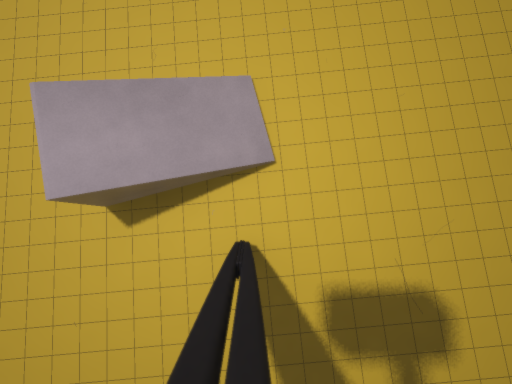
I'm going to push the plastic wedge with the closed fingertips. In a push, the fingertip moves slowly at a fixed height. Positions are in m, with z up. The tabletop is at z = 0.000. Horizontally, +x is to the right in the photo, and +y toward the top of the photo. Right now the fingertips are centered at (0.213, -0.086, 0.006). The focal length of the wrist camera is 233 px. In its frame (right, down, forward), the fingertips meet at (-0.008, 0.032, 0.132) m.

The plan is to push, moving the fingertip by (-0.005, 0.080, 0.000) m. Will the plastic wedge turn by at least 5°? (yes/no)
yes

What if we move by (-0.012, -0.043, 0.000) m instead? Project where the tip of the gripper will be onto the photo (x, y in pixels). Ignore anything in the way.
(219, 329)

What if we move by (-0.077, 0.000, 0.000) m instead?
(108, 247)

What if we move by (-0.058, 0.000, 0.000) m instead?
(142, 247)
